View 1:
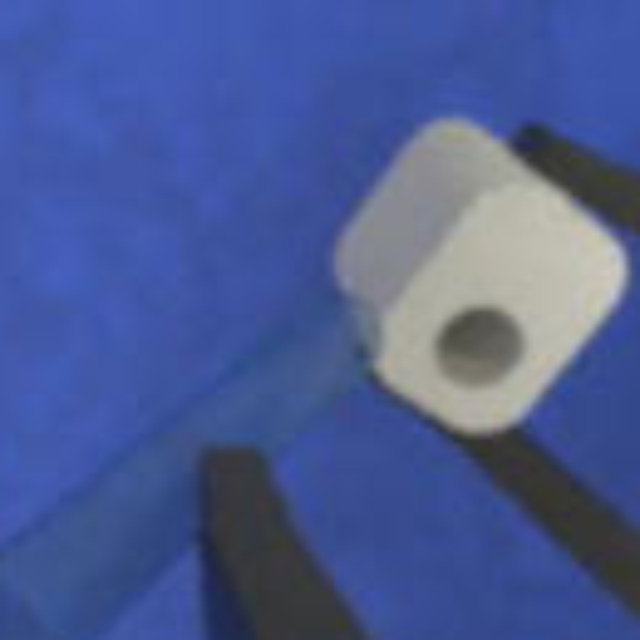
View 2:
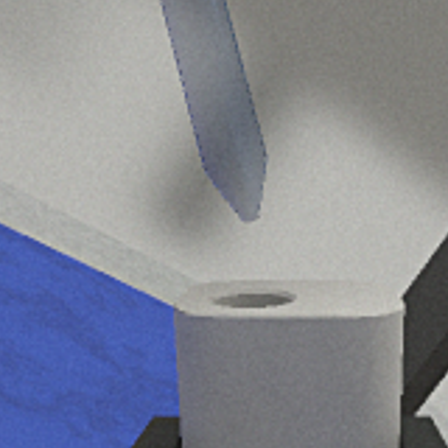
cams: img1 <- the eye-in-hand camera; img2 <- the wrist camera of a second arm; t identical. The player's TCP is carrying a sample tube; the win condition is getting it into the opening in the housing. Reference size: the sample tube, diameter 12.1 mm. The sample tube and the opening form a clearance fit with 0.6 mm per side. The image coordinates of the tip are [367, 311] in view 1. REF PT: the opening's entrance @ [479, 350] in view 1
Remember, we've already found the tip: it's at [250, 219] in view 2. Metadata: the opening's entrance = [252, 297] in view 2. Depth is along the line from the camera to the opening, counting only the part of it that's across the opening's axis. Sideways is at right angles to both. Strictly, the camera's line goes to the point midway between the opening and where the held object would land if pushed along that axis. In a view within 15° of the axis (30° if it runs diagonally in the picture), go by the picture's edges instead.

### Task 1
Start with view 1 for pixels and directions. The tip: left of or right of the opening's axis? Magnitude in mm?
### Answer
Left, 11.2 mm
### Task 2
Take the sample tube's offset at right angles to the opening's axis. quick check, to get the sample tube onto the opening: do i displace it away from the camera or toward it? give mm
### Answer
away from the camera, 18.2 mm
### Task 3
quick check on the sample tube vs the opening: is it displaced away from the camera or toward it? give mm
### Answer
toward the camera, 18.2 mm
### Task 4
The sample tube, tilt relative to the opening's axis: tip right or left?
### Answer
Right
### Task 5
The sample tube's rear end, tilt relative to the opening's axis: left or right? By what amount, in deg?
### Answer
Left, 24 deg
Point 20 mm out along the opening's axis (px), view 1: [513, 404]
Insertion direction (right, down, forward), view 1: [0.01, -0.39, 0.92]
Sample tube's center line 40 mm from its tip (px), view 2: [198, 21]
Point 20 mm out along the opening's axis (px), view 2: [248, 170]
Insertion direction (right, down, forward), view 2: [0.00, 0.95, 0.32]
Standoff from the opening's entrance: 10.1 mm
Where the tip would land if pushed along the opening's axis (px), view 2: [252, 273]
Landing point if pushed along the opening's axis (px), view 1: [357, 287]
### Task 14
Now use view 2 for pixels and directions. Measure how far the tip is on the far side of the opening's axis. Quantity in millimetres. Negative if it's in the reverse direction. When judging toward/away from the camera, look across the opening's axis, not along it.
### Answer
+21.4
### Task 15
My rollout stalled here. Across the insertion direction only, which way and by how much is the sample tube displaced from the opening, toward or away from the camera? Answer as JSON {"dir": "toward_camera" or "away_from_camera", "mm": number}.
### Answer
{"dir": "away_from_camera", "mm": 21.4}
